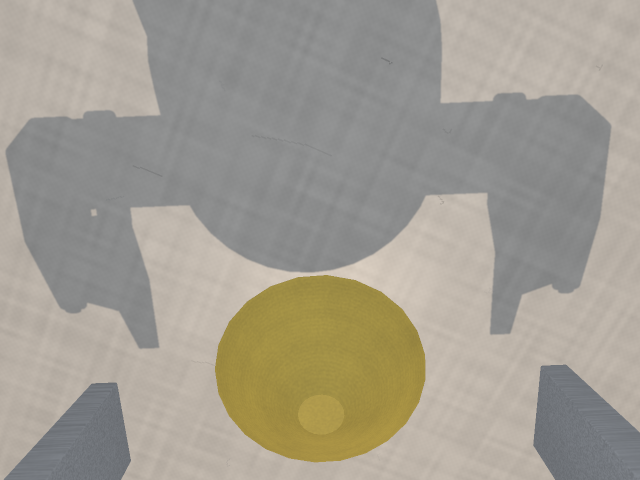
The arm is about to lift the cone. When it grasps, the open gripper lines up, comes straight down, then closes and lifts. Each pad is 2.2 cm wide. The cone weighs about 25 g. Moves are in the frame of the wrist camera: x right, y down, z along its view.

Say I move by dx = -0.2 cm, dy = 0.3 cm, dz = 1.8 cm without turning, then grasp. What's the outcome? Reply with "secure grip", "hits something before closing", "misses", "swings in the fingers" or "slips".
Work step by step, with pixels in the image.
Open fingertips: [143, 409] and [499, 395]
Their height above the table: 1.7 cm
Way in: clear.
The fingers overlap it by 0.3 cm from their tips.
They meet a corner or a slope.
That's too steep for friction to hold.
Answer: slips
